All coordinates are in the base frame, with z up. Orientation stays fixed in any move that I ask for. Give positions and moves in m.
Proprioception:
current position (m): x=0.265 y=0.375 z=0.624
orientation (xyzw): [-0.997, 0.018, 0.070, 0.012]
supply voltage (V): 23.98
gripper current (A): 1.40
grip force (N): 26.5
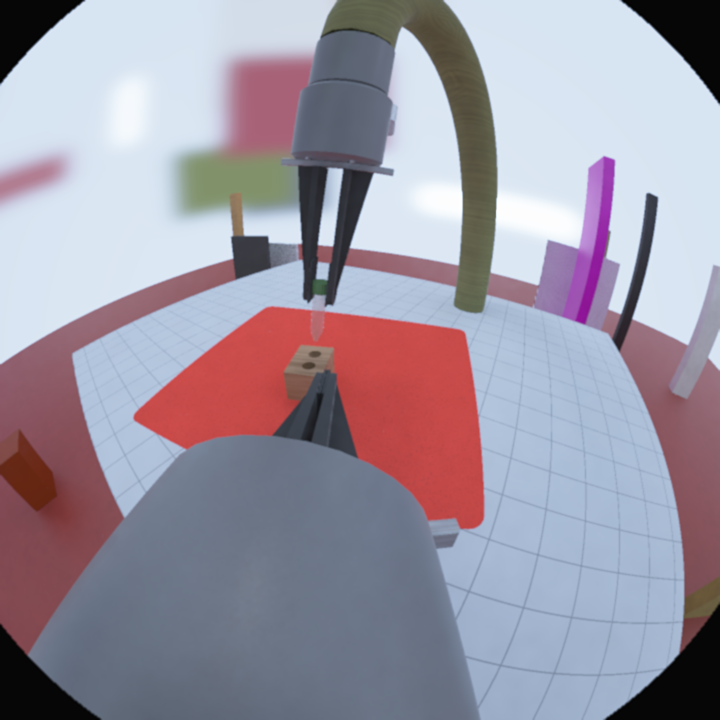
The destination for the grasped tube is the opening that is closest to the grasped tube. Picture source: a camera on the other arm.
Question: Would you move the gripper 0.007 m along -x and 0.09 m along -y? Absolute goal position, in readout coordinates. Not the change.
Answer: x=0.258 y=0.285 z=0.624
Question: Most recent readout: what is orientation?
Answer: [-0.997, 0.018, 0.070, 0.012]
